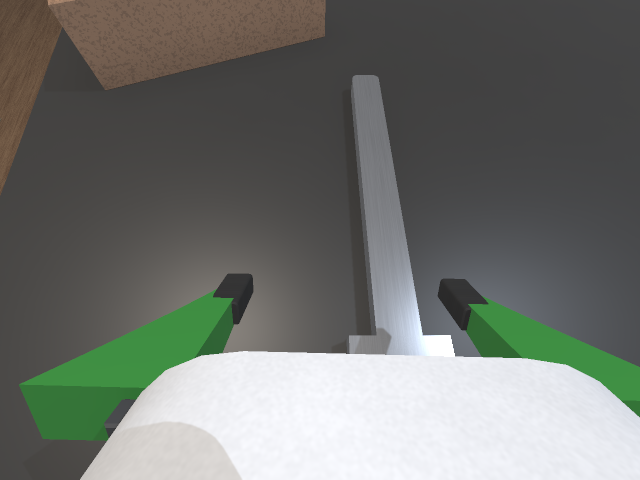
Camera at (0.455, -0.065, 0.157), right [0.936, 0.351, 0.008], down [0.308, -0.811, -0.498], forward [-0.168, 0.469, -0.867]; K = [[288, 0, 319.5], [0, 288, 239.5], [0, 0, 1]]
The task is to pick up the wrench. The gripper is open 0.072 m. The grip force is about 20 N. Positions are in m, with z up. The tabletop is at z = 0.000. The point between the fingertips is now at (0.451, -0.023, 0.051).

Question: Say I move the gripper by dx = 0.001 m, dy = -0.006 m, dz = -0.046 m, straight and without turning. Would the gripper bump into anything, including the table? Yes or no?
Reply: Yes
